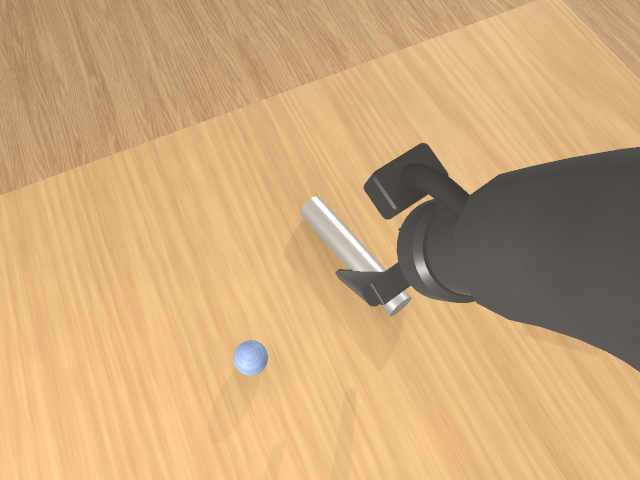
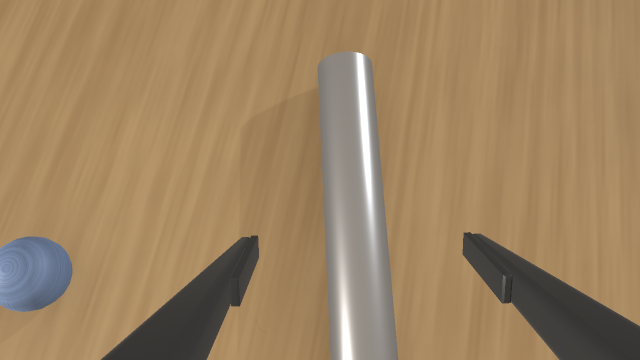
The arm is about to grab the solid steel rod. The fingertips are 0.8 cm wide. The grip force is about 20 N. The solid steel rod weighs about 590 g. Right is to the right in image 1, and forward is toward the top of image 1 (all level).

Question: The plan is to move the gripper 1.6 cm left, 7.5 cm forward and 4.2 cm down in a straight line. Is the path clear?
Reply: No
